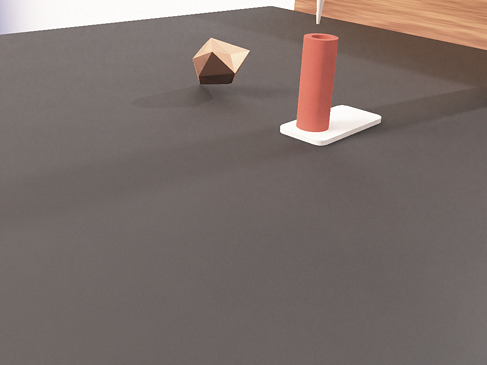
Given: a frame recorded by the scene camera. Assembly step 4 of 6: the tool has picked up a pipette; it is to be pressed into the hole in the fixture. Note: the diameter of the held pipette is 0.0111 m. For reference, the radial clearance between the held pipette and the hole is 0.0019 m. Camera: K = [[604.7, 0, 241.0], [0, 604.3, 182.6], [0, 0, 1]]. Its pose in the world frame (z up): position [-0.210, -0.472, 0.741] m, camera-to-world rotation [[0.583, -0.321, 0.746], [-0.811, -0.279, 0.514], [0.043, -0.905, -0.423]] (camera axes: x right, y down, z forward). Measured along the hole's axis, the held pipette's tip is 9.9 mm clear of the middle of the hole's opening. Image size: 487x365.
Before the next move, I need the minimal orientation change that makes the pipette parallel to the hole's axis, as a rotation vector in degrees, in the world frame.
[-8, 12, 0]
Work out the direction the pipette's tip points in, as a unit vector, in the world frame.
[0.21, 0.14, -0.97]
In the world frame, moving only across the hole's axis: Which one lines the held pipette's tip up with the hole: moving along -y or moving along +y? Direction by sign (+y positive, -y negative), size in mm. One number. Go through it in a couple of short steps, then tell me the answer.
Move right ≈ 3.4 mm, along [0.47, -0.88, 0.00]
Move farther from the camera ≈ 0.9 mm, along [0.88, 0.47, 0.00]
y: 3.4 × -0.88 + 0.9 × 0.47 = -2.6 mm
So: -2.6
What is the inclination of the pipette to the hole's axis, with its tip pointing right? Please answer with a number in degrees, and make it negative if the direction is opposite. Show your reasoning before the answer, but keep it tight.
Tip at (317, 23)
10 mm back along its center line: (319, 10)
If it were straight, that would be at (319, 9)
The difference has a component of 0.3 px right
At about 1.36 px/mm, that's 0.3 / 1.36 = 0.2 mm
Its back end leans asin(0.2 / 10) = 1° that way, so its tip points left
So: -1
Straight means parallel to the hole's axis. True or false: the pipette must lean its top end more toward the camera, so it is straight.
False
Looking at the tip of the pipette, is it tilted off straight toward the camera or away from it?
Away
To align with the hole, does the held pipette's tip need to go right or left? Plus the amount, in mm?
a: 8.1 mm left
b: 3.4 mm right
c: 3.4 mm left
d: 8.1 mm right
b
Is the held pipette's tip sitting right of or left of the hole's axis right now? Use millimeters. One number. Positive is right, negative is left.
-3.4
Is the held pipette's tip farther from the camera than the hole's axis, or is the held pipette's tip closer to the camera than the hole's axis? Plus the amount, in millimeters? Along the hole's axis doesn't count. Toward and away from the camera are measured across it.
Unclear from this view: somewhere between 11.0 mm closer and 5.0 mm farther. I'd look again from closer, or from another side.
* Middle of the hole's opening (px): (321, 36)
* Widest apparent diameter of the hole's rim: 20 px
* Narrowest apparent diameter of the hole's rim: 4 px
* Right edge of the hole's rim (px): (331, 37)
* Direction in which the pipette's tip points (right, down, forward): [-0.03, 0.77, 0.63]
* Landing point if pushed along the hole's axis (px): (316, 36)
